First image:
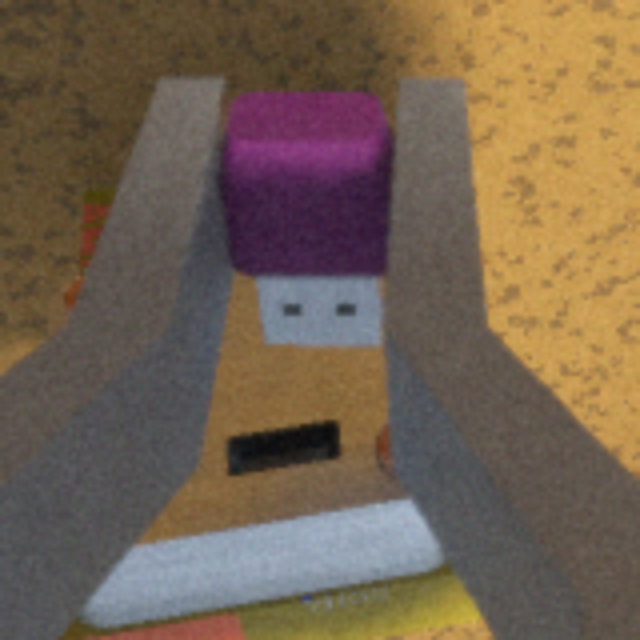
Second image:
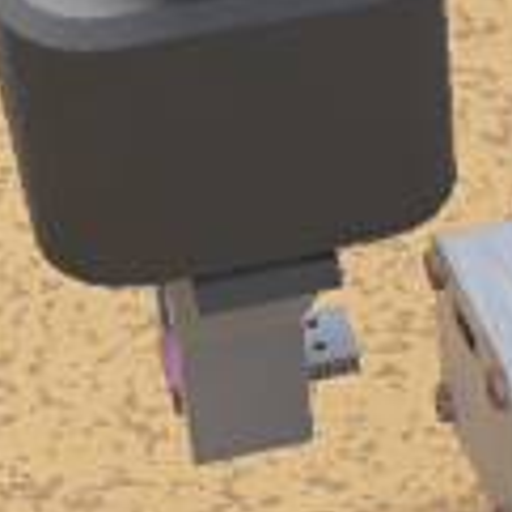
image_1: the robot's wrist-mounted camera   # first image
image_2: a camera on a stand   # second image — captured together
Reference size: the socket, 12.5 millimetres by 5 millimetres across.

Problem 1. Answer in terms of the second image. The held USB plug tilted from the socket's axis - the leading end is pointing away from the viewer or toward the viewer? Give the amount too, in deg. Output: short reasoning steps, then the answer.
If it were straight, the held USB plug would be seen about 80° from end-on
It's seen about 84° from end-on
Its rear end leans 84 - 80 = 4° away from the viewer, so its leading end points toward the viewer
Answer: toward, 4°

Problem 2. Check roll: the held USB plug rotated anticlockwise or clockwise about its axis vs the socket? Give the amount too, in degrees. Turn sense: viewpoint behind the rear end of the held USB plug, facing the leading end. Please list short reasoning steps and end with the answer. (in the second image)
Across its leading end, its midline runs from [344, 312] to [360, 363]
Matched to the socket, that would run from [344, 316] to [359, 358]
So it's rolled about 9° clockwise
Answer: clockwise, 9°

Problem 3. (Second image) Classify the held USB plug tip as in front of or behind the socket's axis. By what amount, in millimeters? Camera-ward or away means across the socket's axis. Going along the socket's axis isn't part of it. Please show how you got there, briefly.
The second image: leading end at [352, 337], socket at [464, 328]
The first image: leading end at [324, 329], socket at [283, 447]
Let g be the gap along the axis, d the offset away from the second image's camera, and s the offset downward in the second image
s ≈ -2.5 mm
In the second image it looks 17.8 mm out along the axis: 0.98 g + 0.2 d = 17.8
In the first image it looks 6.9 mm across the axis (right is positive): 0.88 d - 0.48 s = 6.9
Solving: g = 16.8 mm, d = 6.5 mm
Answer: behind, 6.5 mm
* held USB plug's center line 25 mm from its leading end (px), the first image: [307, 153]
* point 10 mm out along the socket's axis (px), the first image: [270, 393]
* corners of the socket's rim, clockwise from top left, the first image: [226, 437], [338, 418], [342, 457], [227, 477]
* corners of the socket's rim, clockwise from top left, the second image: [453, 295], [475, 337], [476, 362], [454, 320]
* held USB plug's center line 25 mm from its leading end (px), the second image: [195, 369]
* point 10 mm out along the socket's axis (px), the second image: [404, 342]
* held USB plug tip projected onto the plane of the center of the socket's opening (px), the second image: [453, 315]
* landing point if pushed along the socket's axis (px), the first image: [342, 423]
